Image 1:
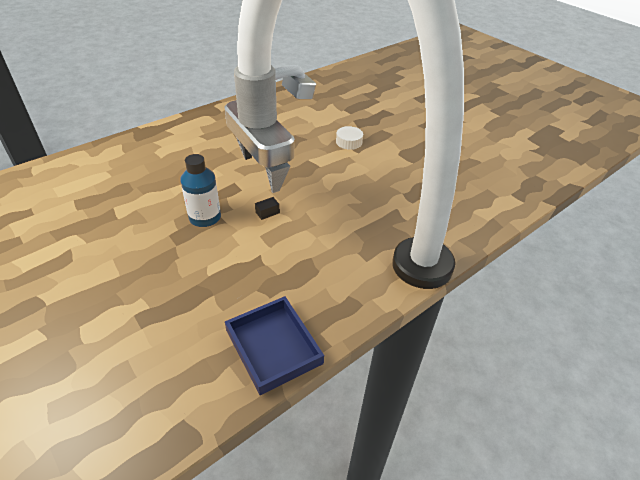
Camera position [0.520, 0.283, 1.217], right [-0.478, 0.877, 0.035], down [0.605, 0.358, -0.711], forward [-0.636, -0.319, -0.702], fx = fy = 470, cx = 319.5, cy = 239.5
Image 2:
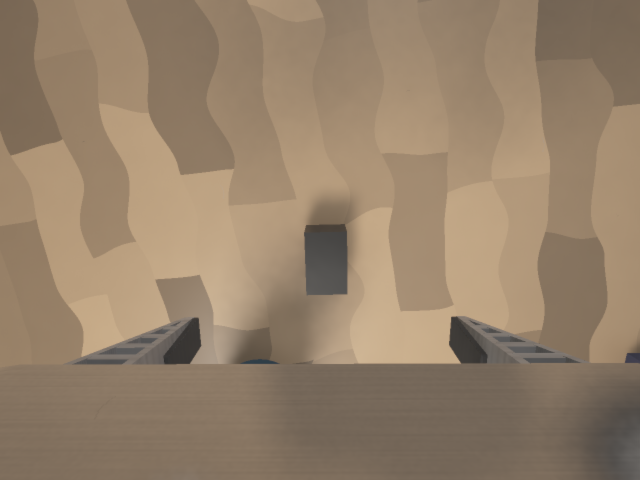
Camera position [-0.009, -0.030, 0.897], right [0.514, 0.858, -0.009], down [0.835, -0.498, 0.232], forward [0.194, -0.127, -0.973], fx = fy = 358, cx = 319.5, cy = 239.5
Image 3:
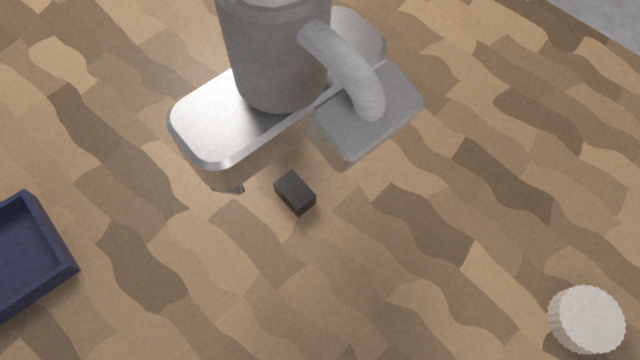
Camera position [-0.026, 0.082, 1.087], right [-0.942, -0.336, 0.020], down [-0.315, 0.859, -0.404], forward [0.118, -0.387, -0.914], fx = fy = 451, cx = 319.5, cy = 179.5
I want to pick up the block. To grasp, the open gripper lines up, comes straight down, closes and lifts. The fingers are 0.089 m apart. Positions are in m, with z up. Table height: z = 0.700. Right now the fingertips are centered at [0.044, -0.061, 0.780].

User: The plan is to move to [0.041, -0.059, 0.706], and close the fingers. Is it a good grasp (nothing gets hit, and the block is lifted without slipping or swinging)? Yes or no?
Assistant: Yes

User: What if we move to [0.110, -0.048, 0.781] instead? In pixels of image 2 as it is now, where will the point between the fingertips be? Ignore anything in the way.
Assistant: [440, 449]

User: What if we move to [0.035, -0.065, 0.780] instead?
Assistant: [301, 315]

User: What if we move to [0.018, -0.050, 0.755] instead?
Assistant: [314, 237]

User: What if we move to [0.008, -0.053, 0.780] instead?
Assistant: [290, 233]

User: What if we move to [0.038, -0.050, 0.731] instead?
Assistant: [336, 260]

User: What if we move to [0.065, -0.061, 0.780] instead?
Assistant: [353, 374]

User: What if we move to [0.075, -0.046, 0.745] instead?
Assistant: [386, 329]
